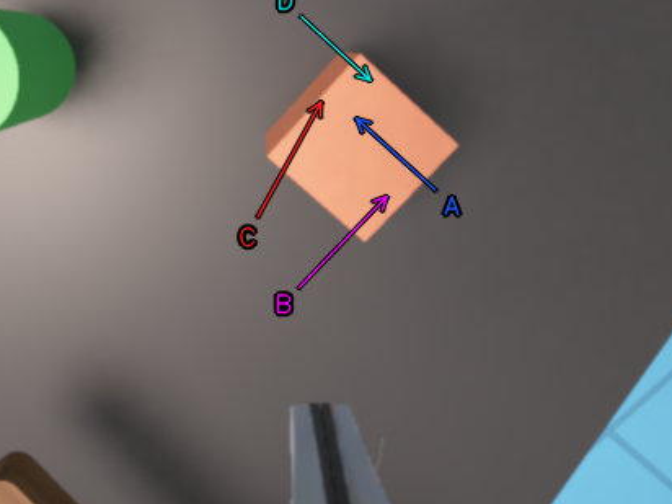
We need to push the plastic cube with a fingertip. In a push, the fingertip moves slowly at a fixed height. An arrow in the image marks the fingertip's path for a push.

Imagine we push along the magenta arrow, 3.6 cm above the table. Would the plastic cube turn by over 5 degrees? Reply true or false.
true
